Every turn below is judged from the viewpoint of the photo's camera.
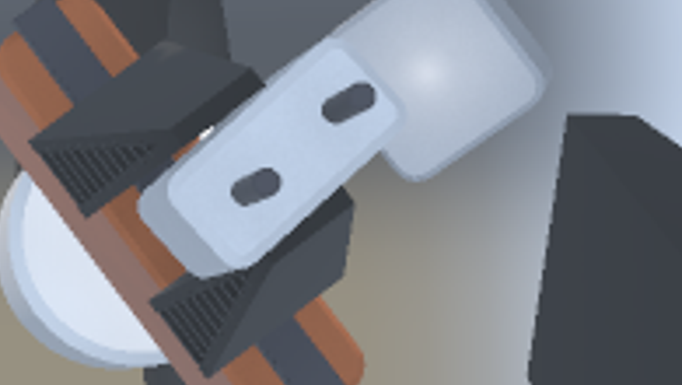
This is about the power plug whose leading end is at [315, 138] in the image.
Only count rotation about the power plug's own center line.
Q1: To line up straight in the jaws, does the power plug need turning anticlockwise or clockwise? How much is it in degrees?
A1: 5° clockwise
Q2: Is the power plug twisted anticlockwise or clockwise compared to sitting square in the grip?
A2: anticlockwise
